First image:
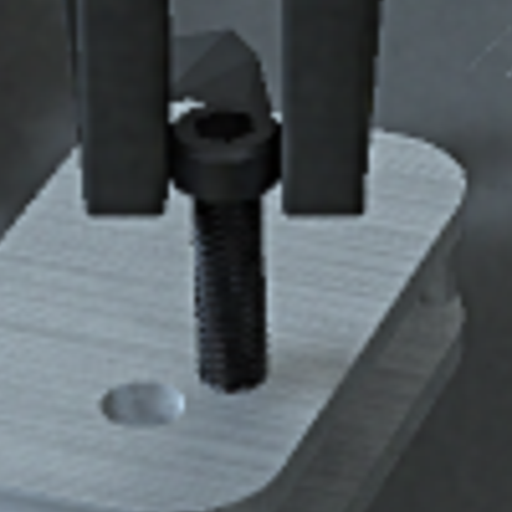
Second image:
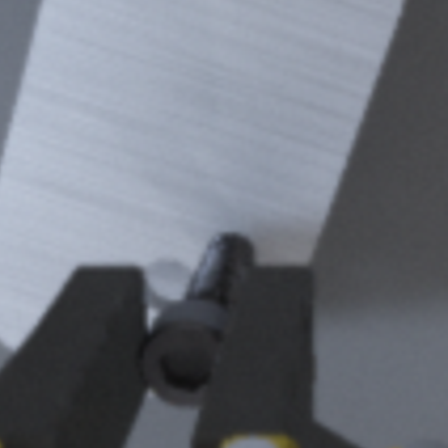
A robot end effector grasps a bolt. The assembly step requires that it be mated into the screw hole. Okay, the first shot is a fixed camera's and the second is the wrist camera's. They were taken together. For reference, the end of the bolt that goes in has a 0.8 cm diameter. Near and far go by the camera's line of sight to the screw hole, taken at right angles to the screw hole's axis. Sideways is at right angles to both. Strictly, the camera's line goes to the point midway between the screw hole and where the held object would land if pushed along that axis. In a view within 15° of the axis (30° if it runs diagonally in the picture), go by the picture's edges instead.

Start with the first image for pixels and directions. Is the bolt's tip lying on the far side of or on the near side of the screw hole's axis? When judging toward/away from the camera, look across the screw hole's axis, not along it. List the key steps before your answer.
The first image: leading end at (233, 375), screw hole at (142, 404)
The second image: leading end at (231, 254), screw hole at (168, 287)
Let g be the gap along the axis, d the offset away from the first image's camera, and s the offset to the right in the first image
s ≈ 10.2 mm
In the first image it looks 2.8 mm out along the axis: 0.84 g + 0.55 d - 0.01 s = 2.8
In the second image it looks -8.1 mm out along the axis: 0.5 g - 0.76 d - 0.43 s = -8.1
Solving: g = 0.2 mm, d = 5.0 mm
So: Far side
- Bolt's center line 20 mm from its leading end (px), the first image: (227, 220)
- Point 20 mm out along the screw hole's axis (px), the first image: (136, 249)
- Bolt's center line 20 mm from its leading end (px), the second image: (205, 320)
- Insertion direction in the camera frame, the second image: [0.01, -0.29, 0.96]
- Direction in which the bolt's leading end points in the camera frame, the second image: [0.02, -0.29, 0.96]
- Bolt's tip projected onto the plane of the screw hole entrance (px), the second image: (231, 254)
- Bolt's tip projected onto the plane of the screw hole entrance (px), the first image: (233, 376)
